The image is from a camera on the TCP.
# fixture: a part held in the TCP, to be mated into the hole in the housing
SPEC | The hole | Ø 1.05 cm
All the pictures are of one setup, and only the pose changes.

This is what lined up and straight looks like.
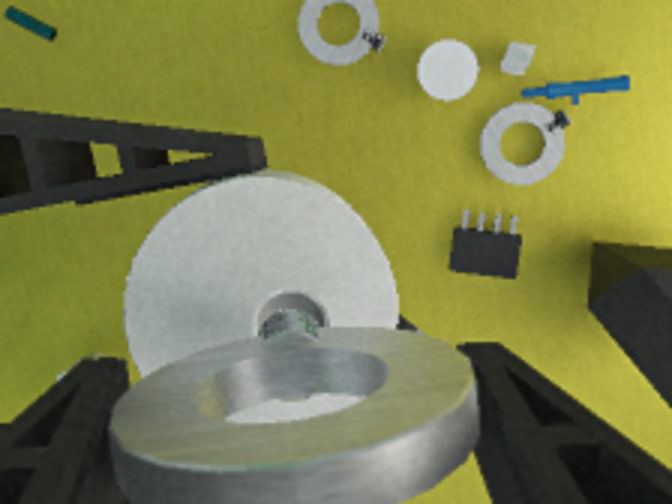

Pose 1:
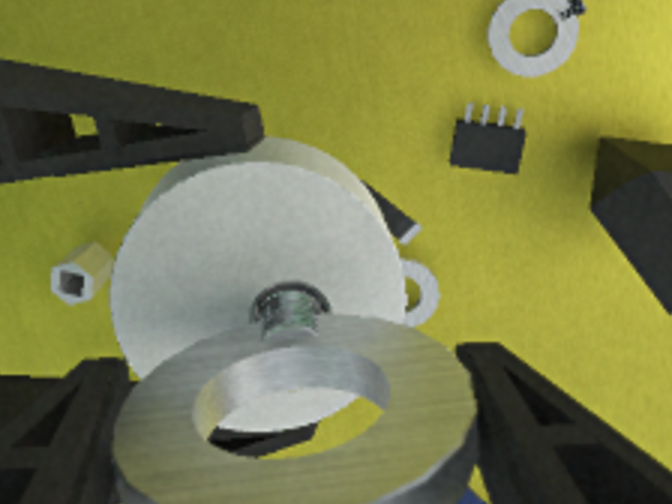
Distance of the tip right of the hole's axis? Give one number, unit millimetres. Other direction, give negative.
-0.1

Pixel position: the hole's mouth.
(290, 318)

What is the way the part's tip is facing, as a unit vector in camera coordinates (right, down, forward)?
[-0.03, -0.31, 0.95]

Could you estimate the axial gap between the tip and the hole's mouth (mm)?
0.2

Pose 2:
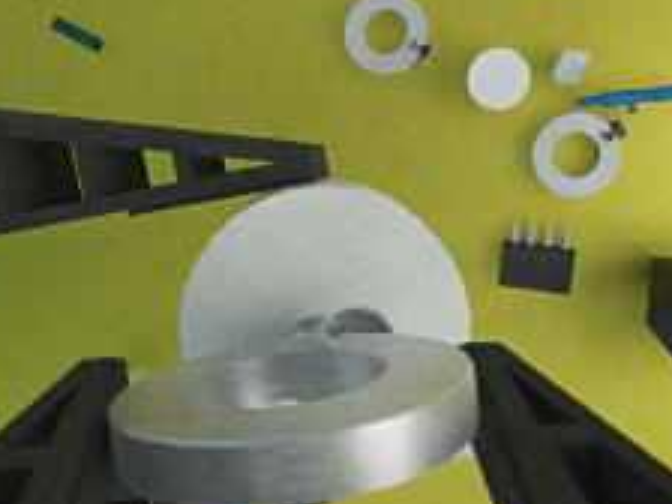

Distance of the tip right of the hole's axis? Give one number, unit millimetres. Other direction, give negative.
-4.7

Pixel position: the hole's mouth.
(355, 345)

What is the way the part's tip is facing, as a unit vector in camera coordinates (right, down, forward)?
[0.17, -0.07, 0.98]

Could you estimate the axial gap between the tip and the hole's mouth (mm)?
0.8

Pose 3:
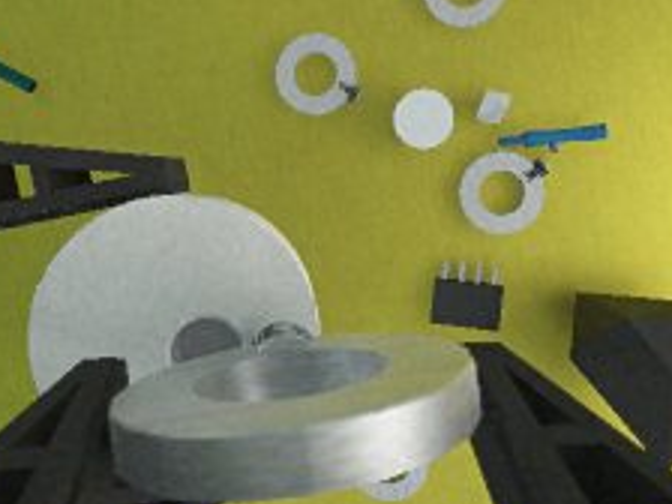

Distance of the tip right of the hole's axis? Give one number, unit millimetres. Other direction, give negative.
11.2

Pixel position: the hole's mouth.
(206, 354)

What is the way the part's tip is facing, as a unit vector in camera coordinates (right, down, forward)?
[-0.07, -0.01, 1.00]

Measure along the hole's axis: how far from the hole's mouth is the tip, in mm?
Unclear from nearly end-on: roughly 0 to 10 mm. A look from the side would help.

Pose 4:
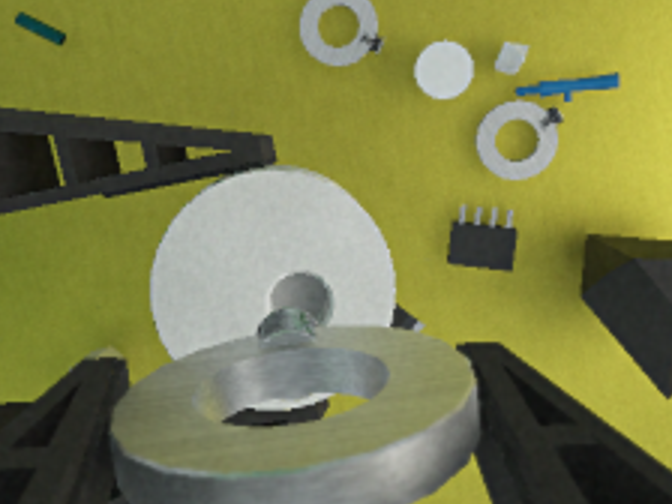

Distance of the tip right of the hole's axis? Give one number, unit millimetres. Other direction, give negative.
-2.1

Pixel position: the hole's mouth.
(299, 303)

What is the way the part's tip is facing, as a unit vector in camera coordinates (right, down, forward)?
[-0.04, -0.15, 0.99]

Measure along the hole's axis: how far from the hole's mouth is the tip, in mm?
Unclear from nearly end-on: roughly 18 to 32 mm. A look from the side would help.

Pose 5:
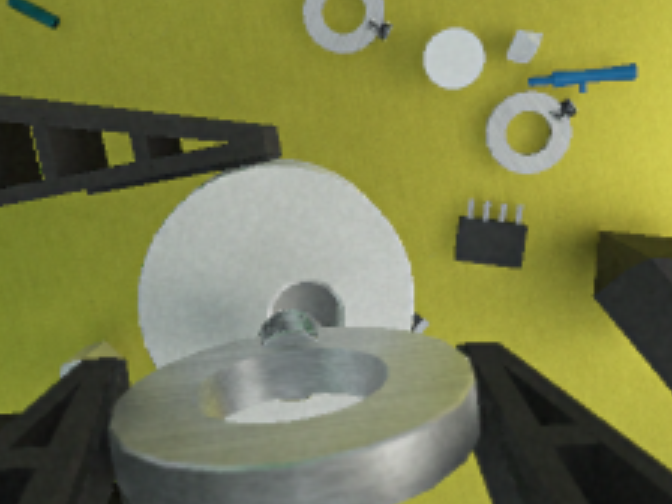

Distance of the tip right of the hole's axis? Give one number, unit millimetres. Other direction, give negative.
-2.5

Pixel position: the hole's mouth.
(306, 316)

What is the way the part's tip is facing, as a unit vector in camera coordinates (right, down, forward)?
[-0.02, -0.13, 0.99]

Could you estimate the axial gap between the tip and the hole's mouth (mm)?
6.7

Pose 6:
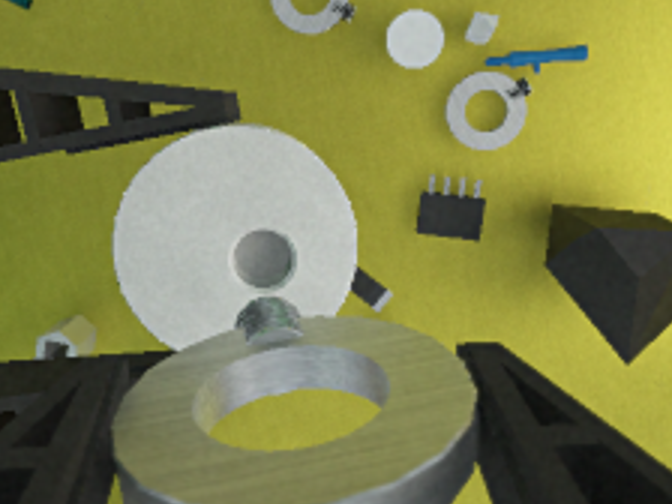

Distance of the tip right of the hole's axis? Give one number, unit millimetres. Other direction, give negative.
0.5

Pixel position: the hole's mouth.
(262, 260)

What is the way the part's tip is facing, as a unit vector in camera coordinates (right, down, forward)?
[-0.16, -0.26, 0.95]

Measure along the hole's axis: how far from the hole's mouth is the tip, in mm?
Unclear from nearly end-on: roughly 21 to 34 mm. A look from the side would help.

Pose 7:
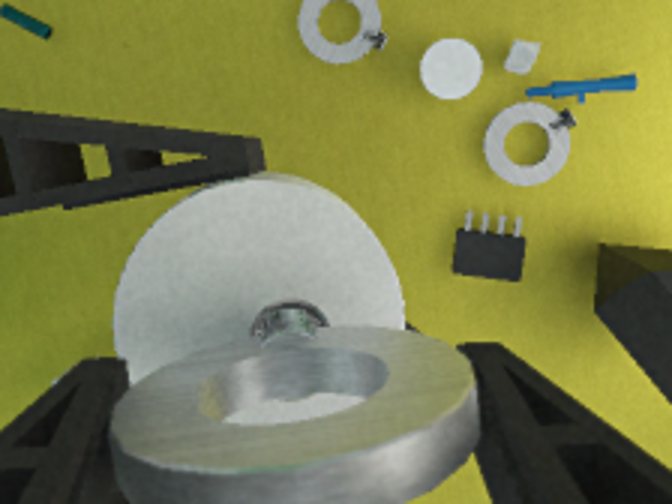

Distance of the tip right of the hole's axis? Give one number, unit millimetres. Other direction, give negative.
0.0

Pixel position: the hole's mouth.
(291, 339)

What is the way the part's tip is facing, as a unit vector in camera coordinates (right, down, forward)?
[-0.02, -0.13, 0.99]

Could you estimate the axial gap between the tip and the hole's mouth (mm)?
0.5
